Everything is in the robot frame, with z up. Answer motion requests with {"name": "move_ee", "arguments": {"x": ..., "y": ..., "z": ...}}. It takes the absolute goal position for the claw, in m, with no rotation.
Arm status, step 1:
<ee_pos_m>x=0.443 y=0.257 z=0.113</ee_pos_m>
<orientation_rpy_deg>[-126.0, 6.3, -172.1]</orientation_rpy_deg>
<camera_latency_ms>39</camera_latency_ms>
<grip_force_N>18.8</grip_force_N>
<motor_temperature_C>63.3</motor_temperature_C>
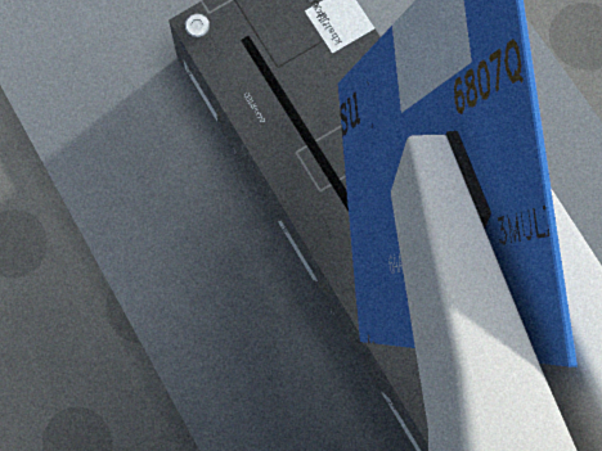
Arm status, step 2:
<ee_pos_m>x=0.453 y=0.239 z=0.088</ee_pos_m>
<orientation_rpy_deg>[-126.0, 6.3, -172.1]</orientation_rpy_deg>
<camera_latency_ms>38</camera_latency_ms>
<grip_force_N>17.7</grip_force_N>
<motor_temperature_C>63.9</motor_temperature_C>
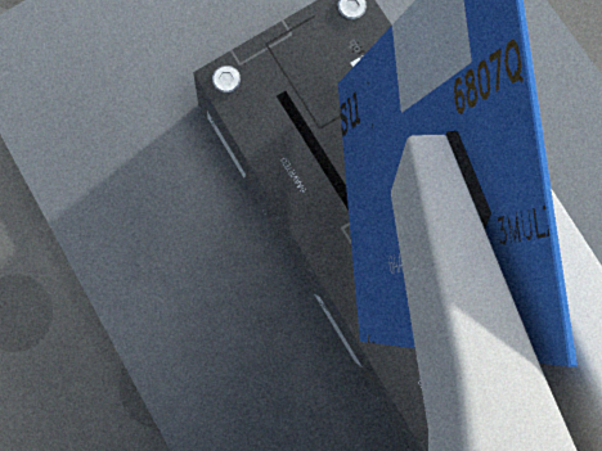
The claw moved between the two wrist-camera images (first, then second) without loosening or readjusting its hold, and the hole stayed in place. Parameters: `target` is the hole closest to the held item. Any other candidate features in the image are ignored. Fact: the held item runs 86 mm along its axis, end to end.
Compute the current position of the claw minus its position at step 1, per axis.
x=0.010 y=-0.018 z=-0.025
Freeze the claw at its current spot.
{"name": "move_ee", "arguments": {"x": 0.453, "y": 0.239, "z": 0.088}}
